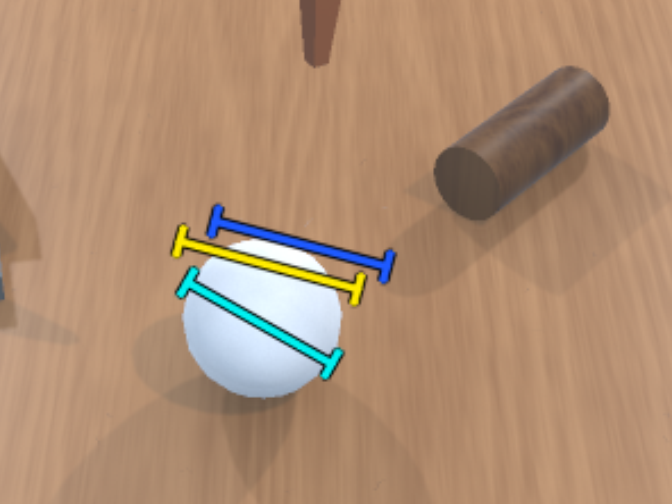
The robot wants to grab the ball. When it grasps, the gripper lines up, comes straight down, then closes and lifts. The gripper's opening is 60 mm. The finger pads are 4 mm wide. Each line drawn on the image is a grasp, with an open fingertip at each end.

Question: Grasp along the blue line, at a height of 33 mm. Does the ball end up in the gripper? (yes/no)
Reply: no
